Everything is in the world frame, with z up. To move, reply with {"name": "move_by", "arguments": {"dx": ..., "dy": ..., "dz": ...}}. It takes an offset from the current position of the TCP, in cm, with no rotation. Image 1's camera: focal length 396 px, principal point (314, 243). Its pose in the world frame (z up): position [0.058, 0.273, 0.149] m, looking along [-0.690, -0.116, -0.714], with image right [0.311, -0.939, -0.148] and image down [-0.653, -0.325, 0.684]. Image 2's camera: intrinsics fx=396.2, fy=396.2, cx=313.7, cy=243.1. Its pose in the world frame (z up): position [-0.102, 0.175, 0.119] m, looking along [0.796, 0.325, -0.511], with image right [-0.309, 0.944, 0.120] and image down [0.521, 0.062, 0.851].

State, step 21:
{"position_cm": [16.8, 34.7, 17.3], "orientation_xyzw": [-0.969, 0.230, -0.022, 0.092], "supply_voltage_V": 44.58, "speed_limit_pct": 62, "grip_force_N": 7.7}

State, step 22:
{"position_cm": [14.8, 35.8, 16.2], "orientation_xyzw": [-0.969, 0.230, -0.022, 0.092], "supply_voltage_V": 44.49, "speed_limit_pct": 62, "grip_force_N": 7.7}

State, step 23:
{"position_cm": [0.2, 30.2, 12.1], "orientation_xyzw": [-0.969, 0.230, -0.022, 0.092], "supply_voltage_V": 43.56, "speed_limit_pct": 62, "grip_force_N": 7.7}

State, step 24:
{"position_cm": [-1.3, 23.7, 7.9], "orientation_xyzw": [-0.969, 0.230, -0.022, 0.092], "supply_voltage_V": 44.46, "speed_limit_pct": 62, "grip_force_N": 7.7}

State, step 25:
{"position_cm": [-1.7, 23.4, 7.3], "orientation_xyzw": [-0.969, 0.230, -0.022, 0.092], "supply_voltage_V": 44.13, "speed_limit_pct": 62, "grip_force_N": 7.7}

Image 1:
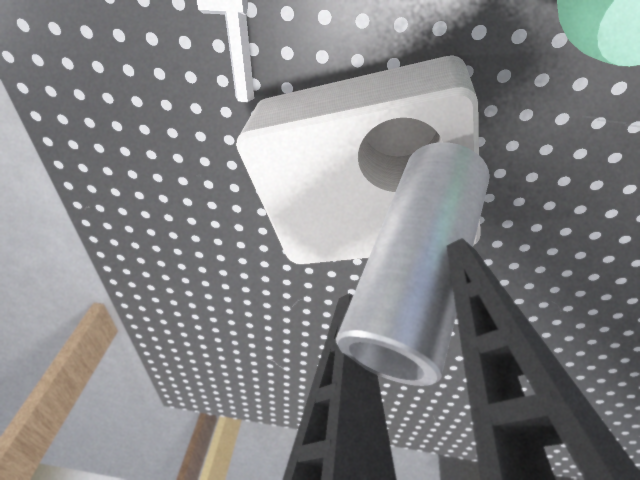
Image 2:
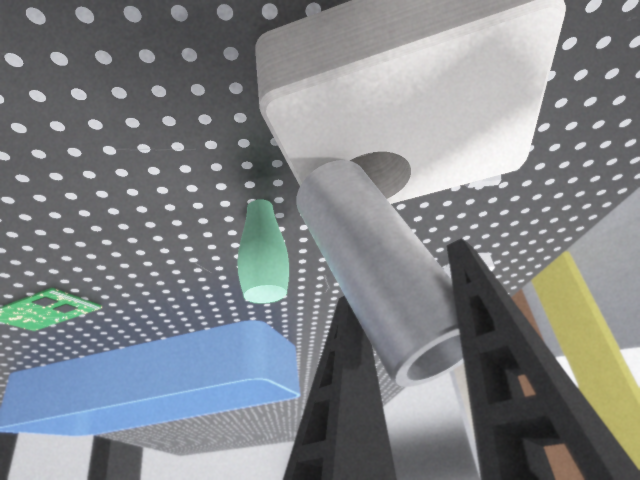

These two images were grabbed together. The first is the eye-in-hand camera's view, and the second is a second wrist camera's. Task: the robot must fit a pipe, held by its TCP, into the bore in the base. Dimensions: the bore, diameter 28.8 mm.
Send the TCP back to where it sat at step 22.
{"name": "move_by", "arguments": {"dx": 16.5, "dy": 12.4, "dz": 8.9}}

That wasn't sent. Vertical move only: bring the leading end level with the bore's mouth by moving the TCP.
{"name": "move_by", "arguments": {"dx": 0.0, "dy": 0.0, "dz": -0.5}}

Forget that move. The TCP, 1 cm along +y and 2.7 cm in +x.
{"name": "move_by", "arguments": {"dx": 2.7, "dy": 1.0, "dz": 0.0}}
